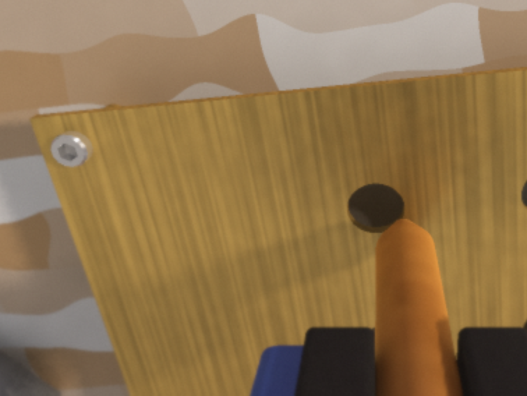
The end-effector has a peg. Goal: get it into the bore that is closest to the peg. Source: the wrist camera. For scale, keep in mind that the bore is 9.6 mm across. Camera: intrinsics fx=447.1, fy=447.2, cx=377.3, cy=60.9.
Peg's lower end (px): [403, 228]
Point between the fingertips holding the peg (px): [414, 379]
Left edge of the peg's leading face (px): [392, 228]
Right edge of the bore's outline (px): [404, 207]
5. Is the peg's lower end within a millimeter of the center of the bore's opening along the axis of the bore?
Yes
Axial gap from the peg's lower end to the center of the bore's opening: 0 mm
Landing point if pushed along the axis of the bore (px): [403, 227]
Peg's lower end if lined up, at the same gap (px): [375, 209]
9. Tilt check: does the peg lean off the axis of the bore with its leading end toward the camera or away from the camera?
Away
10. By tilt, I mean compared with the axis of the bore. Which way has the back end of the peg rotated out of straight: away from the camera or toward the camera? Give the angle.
Toward the camera, 2.8°
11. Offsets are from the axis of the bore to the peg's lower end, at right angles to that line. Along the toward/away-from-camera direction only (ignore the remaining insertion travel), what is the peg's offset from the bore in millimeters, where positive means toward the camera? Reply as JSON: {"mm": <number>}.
{"mm": -4}
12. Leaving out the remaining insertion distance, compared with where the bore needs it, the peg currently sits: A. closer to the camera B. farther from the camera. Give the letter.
B
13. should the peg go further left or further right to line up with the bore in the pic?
further left
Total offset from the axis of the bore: 6 mm
